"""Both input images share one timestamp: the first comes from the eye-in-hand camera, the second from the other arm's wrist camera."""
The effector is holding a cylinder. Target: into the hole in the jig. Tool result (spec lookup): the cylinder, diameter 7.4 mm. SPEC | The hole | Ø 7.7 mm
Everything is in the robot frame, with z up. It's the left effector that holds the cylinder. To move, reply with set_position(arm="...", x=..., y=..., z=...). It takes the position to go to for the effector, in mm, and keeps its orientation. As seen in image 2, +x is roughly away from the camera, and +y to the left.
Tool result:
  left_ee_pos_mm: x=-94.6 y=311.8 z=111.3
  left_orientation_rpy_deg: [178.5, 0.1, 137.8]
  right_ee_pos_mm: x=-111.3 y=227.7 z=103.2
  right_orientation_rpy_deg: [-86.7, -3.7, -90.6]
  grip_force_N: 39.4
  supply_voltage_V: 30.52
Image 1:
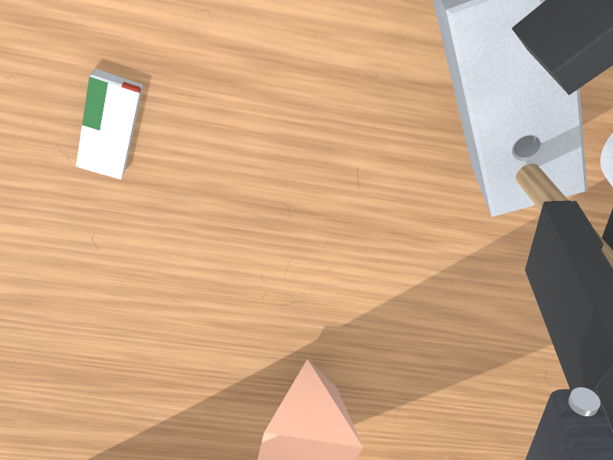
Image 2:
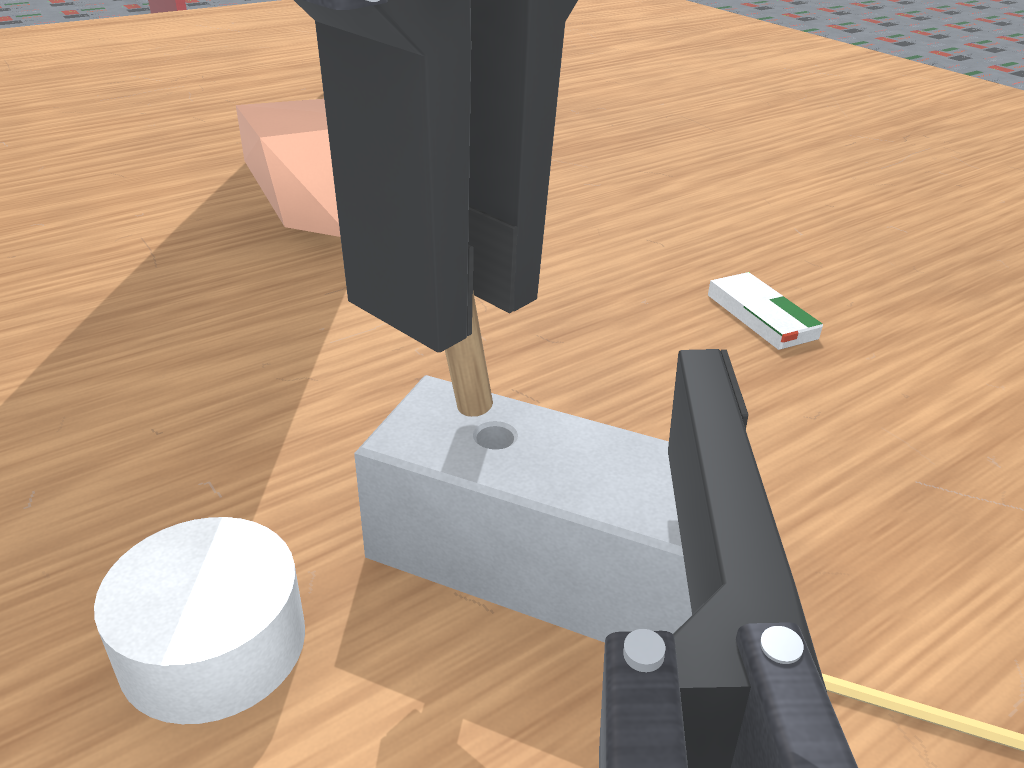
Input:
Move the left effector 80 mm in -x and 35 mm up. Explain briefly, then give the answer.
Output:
Now at x=-94.6 y=311.8 z=111.3
Move by x=-80.0 y=0.0 z=35.0
x: -94.6 - 80.0 = -174.6
y: 311.8 + 0.0 = 311.8
z: 111.3 + 35.0 = 146.3
Answer: set_position(arm="left", x=-174.6, y=311.8, z=146.3)
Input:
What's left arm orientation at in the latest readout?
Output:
[178.5, 0.1, 137.8]
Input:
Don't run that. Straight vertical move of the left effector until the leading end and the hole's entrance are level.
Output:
set_position(arm="left", x=-94.6, y=311.8, z=107.5)
